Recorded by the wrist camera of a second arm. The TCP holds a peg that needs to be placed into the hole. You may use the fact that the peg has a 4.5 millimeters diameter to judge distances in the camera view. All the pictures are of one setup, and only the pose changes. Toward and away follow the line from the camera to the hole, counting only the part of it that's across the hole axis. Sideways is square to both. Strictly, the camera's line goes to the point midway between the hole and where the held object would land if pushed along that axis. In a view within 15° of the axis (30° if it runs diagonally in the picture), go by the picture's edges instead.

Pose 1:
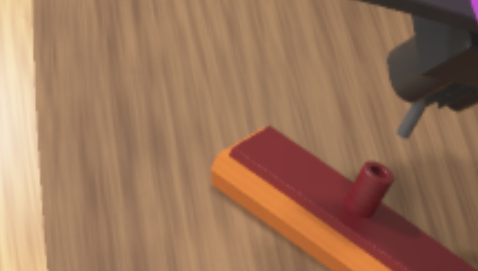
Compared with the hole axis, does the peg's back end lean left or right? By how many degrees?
0°
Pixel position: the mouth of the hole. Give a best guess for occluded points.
x=379, y=171
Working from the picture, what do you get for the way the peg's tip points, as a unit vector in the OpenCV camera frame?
[-0.35, 0.69, 0.64]

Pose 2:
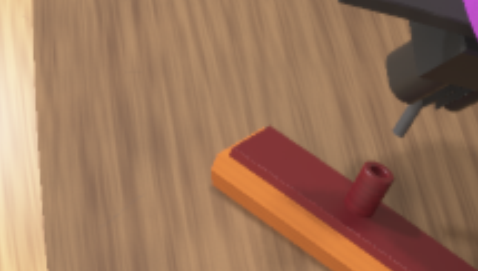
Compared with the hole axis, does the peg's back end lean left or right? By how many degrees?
right, 2°
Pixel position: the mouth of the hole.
x=379, y=171
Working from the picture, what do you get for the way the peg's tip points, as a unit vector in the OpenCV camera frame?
[-0.39, 0.67, 0.63]

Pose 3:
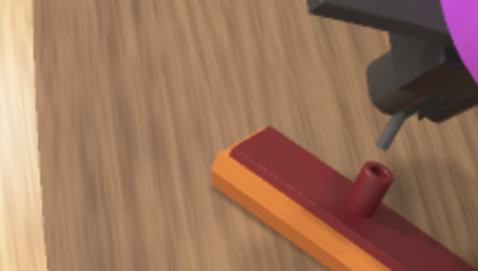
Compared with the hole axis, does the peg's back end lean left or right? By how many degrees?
right, 1°
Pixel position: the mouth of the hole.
x=379, y=171
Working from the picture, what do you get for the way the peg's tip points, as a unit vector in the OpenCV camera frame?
[-0.37, 0.70, 0.61]

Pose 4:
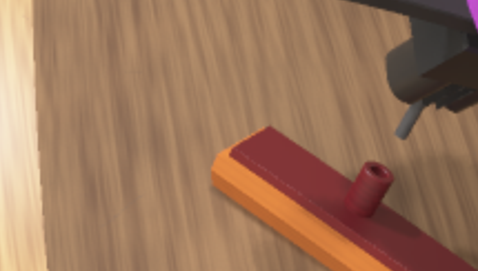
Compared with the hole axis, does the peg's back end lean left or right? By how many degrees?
0°
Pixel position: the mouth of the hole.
x=379, y=171
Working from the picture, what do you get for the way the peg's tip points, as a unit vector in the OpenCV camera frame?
[-0.35, 0.69, 0.63]

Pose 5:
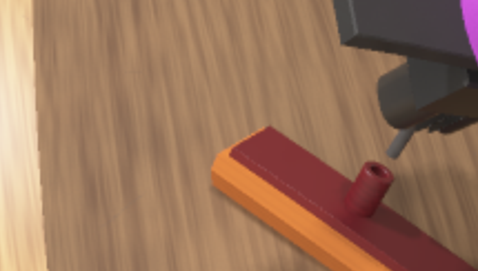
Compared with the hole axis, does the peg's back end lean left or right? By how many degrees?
right, 2°
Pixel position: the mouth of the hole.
x=379, y=171
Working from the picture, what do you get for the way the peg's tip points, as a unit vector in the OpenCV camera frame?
[-0.33, 0.59, 0.74]

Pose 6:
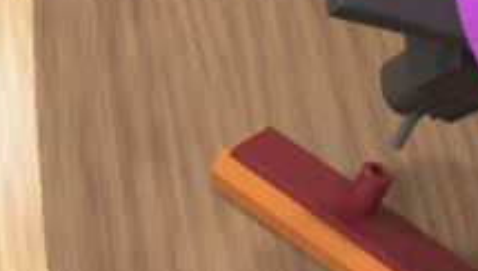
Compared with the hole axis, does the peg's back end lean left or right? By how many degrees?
0°
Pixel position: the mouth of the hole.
x=379, y=171
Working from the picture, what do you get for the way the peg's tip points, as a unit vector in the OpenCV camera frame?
[-0.35, 0.69, 0.63]

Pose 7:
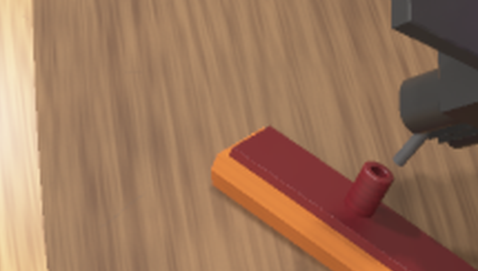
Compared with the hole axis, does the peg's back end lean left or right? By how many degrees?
right, 10°
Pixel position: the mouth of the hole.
x=379, y=171
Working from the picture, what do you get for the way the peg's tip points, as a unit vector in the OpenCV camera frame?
[-0.52, 0.62, 0.59]
